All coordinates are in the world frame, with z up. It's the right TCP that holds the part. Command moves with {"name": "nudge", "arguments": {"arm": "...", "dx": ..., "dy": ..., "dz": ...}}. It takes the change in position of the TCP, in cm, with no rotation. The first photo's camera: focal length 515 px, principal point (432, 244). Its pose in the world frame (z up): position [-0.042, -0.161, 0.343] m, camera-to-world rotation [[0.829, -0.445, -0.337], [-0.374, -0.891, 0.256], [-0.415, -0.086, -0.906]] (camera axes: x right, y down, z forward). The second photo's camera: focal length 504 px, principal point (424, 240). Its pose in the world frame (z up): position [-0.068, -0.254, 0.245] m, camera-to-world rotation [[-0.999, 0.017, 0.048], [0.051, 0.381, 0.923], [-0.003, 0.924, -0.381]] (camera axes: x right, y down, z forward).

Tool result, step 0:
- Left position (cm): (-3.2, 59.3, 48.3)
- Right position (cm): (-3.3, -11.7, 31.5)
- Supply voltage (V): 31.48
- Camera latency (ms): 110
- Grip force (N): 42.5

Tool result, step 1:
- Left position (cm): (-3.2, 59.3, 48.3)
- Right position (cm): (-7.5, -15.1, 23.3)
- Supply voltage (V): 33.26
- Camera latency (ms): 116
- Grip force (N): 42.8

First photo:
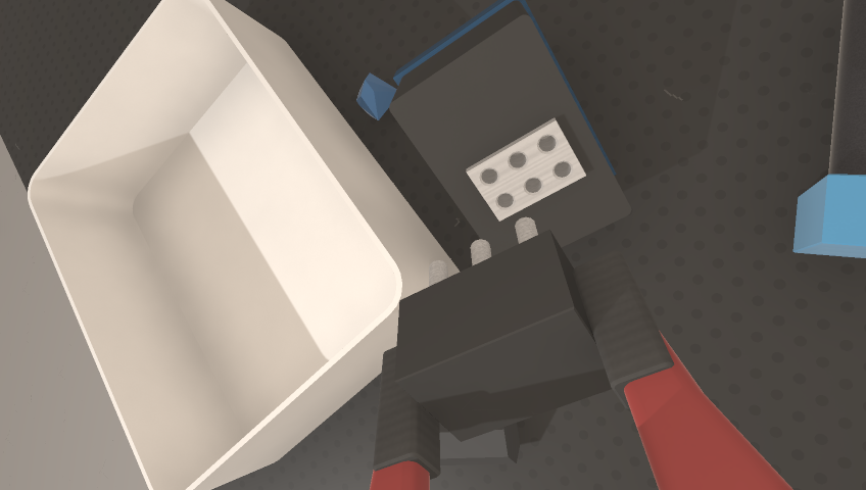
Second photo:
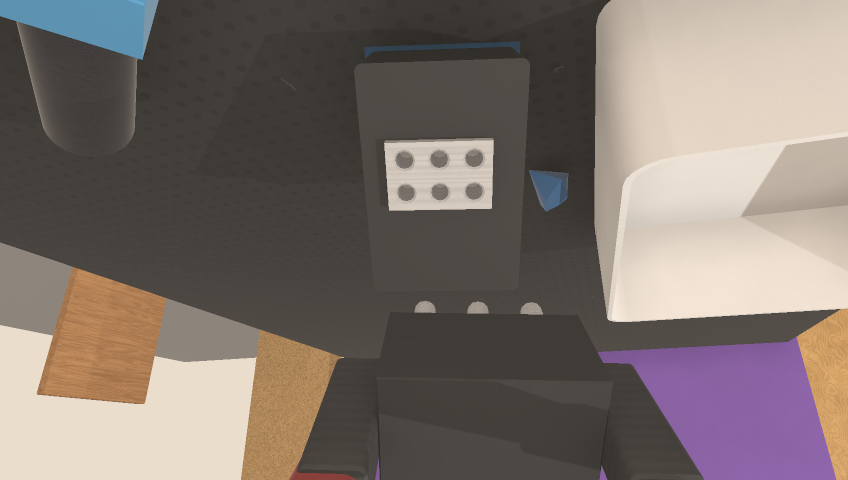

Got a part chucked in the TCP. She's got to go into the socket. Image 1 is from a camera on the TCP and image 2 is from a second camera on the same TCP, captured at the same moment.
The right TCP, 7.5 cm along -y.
{"name": "nudge", "arguments": {"arm": "right", "dx": 0.0, "dy": -7.5, "dz": 0.0}}

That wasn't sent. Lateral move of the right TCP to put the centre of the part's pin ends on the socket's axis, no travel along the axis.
{"name": "nudge", "arguments": {"arm": "right", "dx": 0.9, "dy": -1.1, "dz": -0.9}}

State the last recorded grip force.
42.8 N
